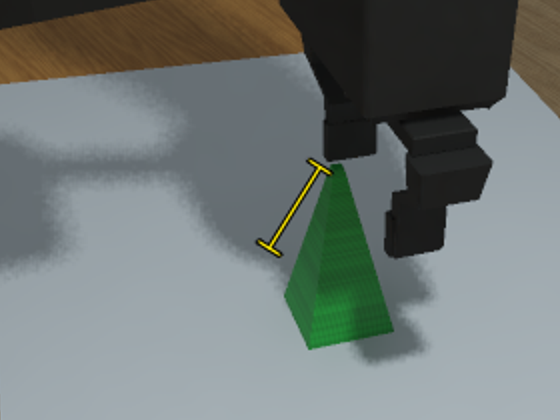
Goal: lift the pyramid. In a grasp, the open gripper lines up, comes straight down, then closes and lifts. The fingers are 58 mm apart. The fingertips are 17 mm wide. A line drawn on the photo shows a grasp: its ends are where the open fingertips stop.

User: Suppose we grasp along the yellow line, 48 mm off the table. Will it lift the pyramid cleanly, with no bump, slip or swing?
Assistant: No
